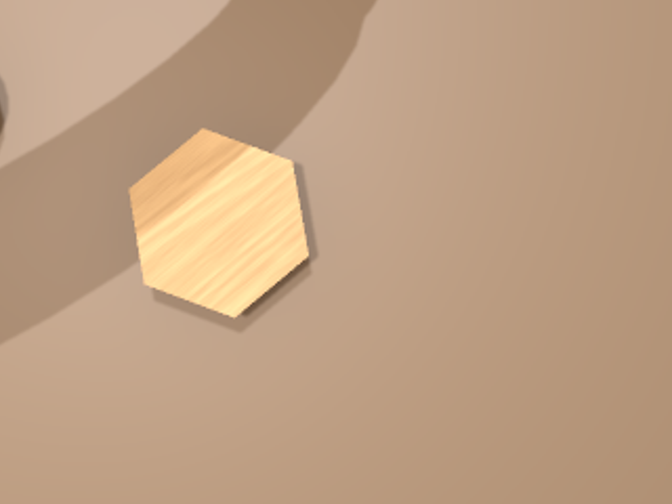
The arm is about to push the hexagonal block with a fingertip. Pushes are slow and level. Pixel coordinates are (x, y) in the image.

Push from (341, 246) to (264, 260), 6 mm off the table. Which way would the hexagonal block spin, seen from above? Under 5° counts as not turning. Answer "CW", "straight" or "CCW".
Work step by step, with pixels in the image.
In the image, it goes mostly left.
The center of mass is at (219, 222).
The push's line passes below the center of mass.
Pushing left, below the center of mass, turns it clockwise.
Answer: CW
